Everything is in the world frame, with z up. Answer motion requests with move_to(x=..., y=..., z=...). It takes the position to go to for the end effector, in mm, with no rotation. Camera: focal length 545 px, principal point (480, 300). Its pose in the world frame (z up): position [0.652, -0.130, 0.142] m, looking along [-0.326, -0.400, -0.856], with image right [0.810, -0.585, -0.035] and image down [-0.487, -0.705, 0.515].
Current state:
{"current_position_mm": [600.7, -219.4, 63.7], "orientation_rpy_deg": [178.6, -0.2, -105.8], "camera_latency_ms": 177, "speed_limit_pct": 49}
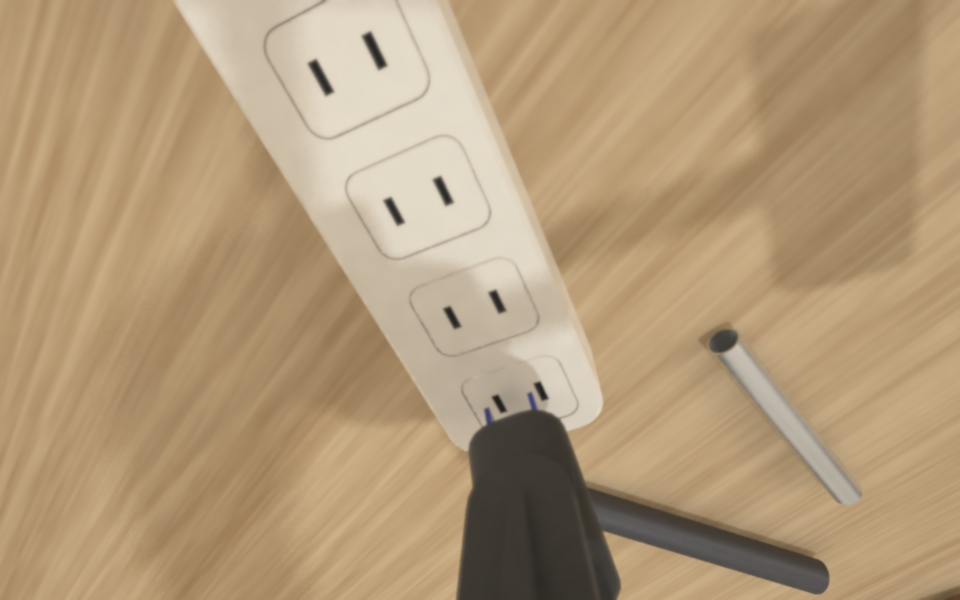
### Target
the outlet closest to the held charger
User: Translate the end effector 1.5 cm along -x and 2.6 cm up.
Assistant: move_to(x=585.7, y=-219.4, z=89.7)
